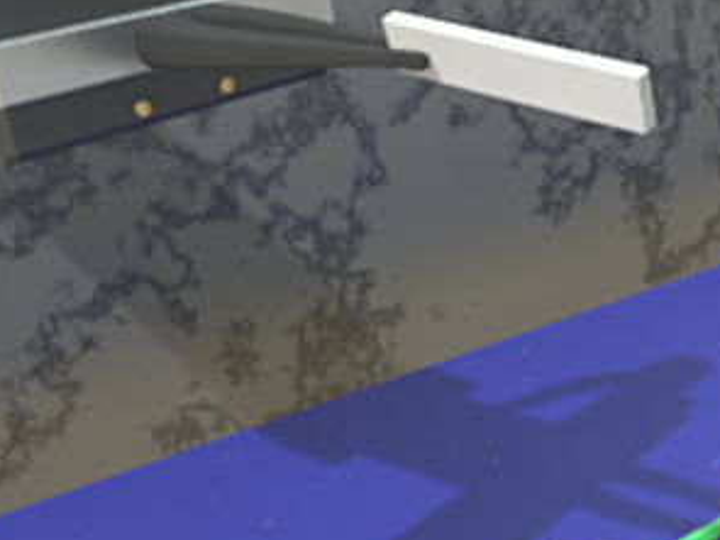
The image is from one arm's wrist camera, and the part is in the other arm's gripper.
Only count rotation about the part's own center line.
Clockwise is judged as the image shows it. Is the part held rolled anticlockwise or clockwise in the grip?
anticlockwise
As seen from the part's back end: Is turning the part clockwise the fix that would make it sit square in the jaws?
no
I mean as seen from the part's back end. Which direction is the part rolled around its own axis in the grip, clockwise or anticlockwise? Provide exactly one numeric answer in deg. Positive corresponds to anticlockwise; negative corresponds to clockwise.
-15
